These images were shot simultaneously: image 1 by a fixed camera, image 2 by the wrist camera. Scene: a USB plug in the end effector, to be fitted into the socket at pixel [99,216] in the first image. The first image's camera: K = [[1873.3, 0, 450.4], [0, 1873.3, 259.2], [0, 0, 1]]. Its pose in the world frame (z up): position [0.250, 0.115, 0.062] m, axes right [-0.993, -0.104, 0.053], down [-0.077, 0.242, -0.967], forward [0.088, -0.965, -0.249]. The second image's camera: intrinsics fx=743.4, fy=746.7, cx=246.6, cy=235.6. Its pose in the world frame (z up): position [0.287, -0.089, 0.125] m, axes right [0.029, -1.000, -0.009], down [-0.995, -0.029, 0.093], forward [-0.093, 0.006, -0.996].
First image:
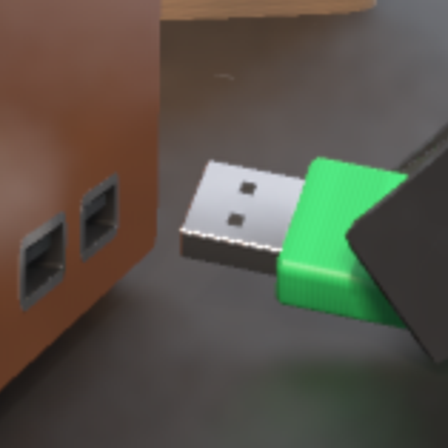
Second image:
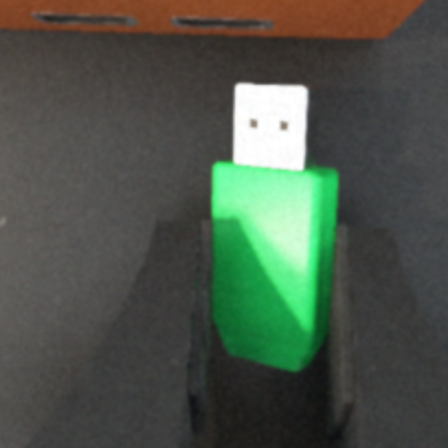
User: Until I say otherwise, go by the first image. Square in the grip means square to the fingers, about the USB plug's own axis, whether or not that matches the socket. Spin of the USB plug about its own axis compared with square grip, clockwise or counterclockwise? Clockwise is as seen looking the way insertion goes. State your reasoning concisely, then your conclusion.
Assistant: Across its leading end, its midline runs from (179, 244) to (207, 173)
Square in the fingers, that would run from (181, 219) to (205, 197)
So it's rolled about 32° counterclockwise
Answer: counterclockwise

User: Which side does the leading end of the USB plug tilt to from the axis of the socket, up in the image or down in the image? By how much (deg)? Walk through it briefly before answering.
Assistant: Leading end at (193, 208)
10 mm back along its center line: (277, 224)
If it were straight, that would be at (278, 214)
The difference has a component of 10.5 px down in the image
At about 8.66 px/mm, that's 10.5 / 8.66 = 1.2 mm
Its tail end leans asin(1.2 / 10) = 7° that way, so its leading end points up in the image
Answer: 7° up

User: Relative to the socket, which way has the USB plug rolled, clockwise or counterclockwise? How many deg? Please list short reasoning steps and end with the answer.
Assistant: Across its leading end, its midline runs from (179, 244) to (207, 173)
Matched to the socket, that would run from (181, 219) to (205, 197)
So it's rolled about 32° counterclockwise
Answer: 32° counterclockwise

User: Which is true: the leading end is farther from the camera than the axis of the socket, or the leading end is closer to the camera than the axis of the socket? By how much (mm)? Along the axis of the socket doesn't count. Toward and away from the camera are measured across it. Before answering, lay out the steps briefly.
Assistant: The first image: leading end at (193, 208), socket at (99, 216)
The second image: leading end at (277, 85), socket at (221, 23)
Let g be the gap along the axis, d the offset away from the first image's camera, and s the offset downward in the first image
s ≈ -1.8 mm
In the first image it looks 10.6 mm out along the axis: 0.96 g + 0.27 d = 10.6
In the second image it looks 8.5 mm across the axis (right is positive): 0.98 d - 0.19 s = 8.5
Solving: g = 8.7 mm, d = 8.3 mm
Answer: 8.3 mm farther
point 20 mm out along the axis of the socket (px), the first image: (275, 230)
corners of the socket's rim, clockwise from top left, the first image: (83, 206), (115, 182), (115, 226), (83, 252)
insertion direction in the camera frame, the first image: [-0.99, -0.08, 0.09]
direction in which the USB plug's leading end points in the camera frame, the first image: [-0.98, -0.20, 0.05]
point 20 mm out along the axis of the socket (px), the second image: (218, 160)
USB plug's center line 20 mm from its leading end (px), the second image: (272, 217)
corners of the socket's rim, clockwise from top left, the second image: (177, 18), (265, 21), (264, 27), (180, 25)
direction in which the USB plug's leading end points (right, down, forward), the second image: [0.03, -0.98, -0.22]
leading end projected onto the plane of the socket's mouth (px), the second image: (279, 25)
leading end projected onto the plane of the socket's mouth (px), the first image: (120, 202)
